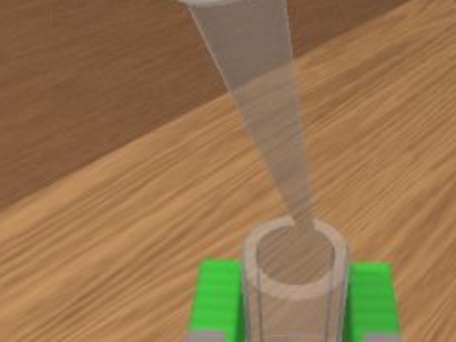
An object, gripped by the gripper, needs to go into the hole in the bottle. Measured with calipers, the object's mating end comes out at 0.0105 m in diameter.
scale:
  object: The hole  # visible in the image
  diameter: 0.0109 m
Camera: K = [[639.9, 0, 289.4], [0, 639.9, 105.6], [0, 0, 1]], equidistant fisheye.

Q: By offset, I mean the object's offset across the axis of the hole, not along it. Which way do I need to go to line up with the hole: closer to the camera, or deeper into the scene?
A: Closer to the camera.
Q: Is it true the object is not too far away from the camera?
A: No
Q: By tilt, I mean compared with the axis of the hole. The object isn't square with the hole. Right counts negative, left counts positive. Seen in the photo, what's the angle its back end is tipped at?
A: 13°
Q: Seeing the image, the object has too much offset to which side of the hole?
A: The right
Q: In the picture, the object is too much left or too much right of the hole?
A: Too much right
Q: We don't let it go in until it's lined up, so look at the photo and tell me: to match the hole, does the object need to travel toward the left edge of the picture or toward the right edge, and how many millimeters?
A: Toward the left edge, 1.6 mm
